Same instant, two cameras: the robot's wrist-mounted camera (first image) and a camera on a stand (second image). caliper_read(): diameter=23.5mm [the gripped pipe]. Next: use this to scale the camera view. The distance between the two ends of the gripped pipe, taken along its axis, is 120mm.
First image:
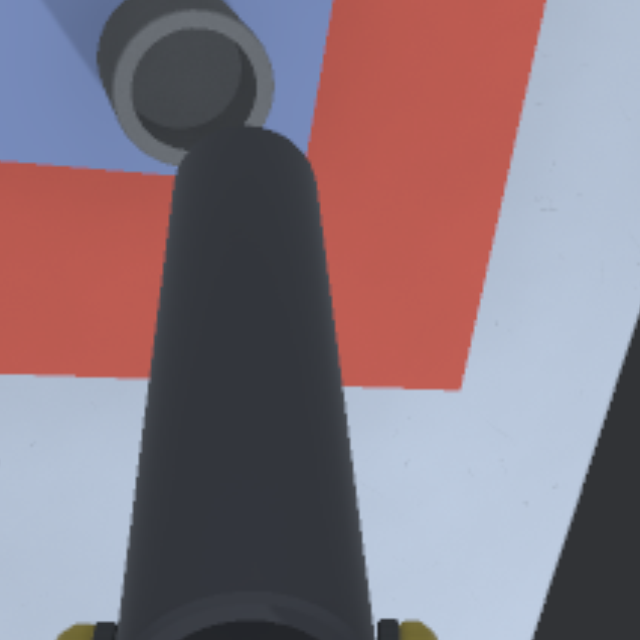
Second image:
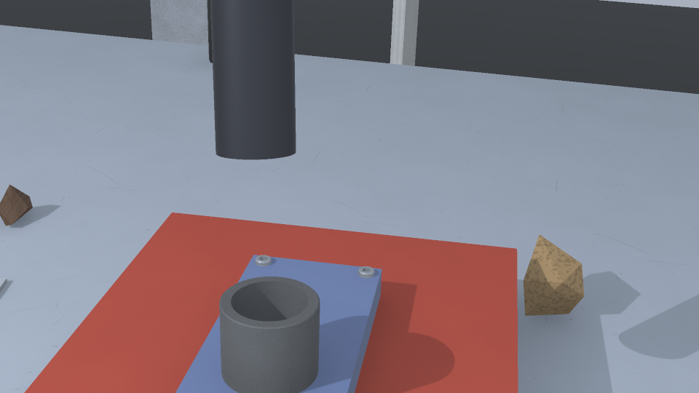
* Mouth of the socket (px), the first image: [194, 90]
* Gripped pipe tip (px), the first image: [245, 193]
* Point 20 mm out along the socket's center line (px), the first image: [213, 119]
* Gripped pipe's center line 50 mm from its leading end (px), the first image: [245, 334]
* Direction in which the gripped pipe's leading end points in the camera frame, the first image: [-0.09, -0.40, 0.91]
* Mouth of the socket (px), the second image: [269, 300]
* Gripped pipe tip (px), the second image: [256, 152]
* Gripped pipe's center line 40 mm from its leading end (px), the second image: [252, 13]
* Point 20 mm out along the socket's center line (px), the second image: [269, 244]
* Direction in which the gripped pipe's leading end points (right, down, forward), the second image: [0.00, 0.98, 0.22]
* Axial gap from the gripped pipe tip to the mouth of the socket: 50.1 mm
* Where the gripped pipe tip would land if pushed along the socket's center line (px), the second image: [257, 299]
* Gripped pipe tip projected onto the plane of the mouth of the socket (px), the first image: [193, 109]

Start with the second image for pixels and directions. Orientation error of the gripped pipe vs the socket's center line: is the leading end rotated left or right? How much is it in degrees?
Right, 1.0 degrees

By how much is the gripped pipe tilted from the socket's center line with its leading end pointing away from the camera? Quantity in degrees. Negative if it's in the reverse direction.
-11.7

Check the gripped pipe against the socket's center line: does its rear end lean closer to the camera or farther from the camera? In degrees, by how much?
Farther, 11.7 degrees

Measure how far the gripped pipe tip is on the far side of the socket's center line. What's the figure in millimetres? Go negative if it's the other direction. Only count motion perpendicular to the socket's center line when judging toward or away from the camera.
0.6

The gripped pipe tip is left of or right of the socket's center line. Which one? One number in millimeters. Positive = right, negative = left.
-3.9

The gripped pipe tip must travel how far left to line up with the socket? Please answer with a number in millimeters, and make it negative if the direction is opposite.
-3.9
